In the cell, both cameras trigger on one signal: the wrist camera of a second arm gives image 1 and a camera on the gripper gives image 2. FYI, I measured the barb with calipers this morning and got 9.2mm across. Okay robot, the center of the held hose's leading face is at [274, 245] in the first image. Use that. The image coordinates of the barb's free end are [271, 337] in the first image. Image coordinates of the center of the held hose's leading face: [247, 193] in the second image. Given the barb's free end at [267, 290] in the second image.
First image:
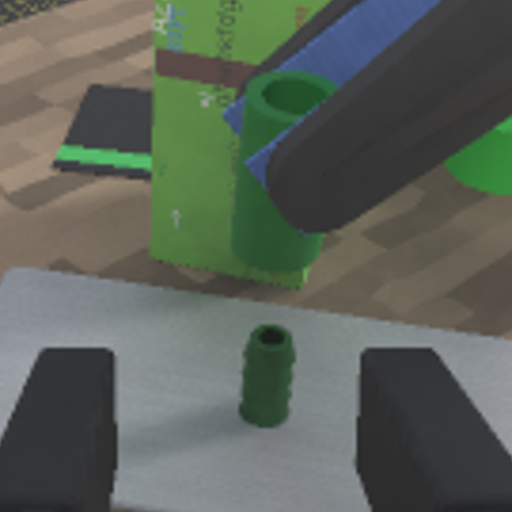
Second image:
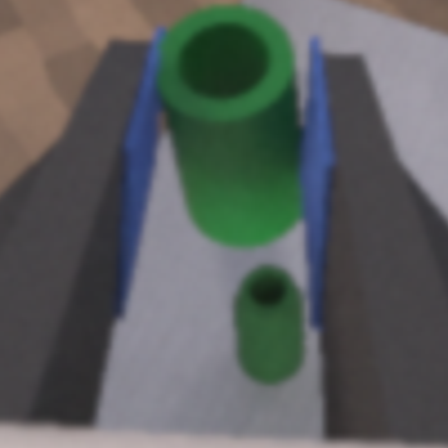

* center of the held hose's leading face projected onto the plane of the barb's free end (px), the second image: [253, 278]
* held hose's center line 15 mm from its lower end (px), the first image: [286, 163]
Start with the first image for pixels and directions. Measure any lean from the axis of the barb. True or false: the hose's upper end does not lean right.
false
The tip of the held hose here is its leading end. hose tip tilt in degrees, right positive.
-2
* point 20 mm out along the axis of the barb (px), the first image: [281, 237]
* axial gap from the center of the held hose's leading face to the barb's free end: 19.9 mm
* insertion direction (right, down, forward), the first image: [-0.04, 0.73, 0.68]
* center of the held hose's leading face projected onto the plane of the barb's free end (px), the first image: [264, 345]
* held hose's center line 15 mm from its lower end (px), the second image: [234, 120]
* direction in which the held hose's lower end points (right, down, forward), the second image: [0.05, 0.65, 0.76]
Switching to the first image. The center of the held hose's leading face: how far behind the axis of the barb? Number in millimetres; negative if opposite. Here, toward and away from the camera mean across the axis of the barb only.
-2.3
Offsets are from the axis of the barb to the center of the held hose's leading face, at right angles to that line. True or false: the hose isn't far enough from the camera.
True
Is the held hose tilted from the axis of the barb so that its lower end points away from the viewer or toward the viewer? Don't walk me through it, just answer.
away
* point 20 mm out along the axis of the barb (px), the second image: [263, 205]
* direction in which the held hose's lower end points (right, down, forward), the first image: [-0.07, 0.70, 0.72]
